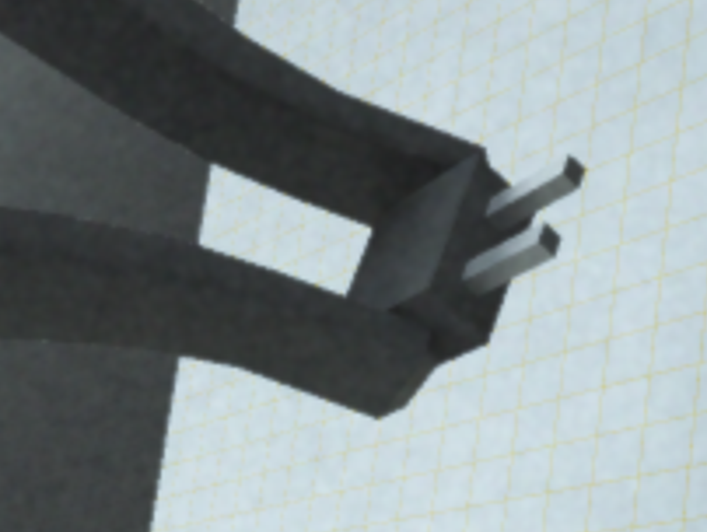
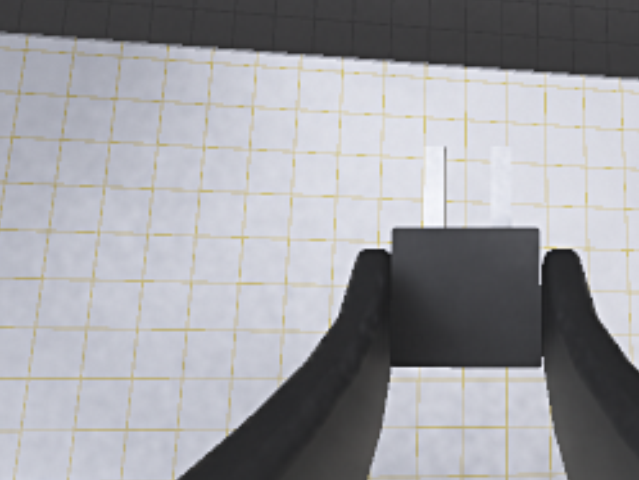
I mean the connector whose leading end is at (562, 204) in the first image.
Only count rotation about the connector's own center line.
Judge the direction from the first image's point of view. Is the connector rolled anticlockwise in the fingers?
no
